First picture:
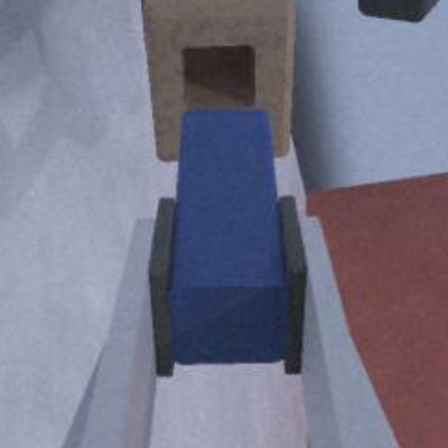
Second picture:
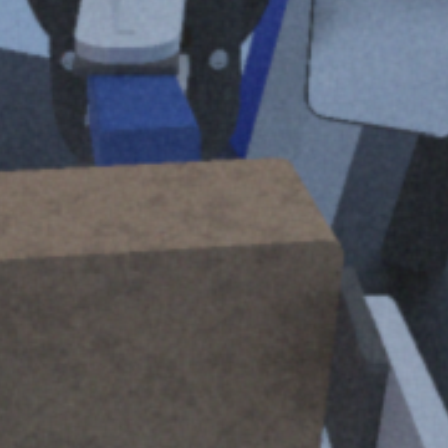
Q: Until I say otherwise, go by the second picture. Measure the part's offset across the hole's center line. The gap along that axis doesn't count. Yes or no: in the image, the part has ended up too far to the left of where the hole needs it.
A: No

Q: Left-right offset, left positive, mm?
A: -2 mm

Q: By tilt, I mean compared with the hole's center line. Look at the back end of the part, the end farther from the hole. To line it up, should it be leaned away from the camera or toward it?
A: Toward it
